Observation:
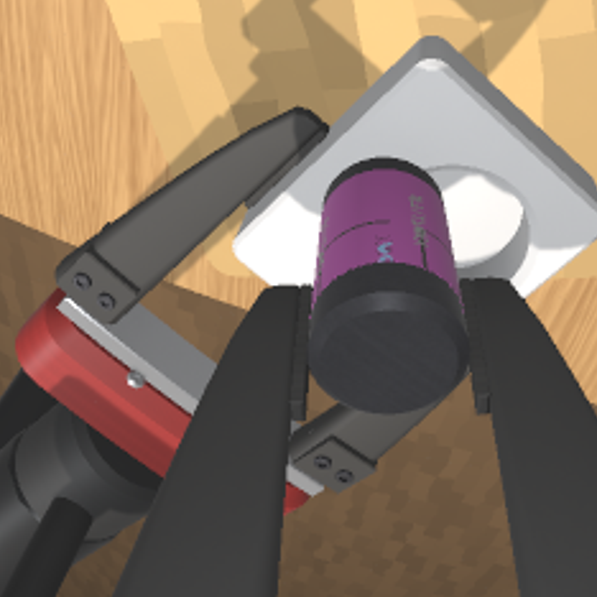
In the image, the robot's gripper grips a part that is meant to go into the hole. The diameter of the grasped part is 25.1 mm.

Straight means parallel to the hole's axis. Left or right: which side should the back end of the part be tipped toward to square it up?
Left
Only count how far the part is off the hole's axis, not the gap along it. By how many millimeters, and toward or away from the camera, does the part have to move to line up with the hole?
9 mm away from the camera.
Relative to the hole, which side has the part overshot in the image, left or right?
Left
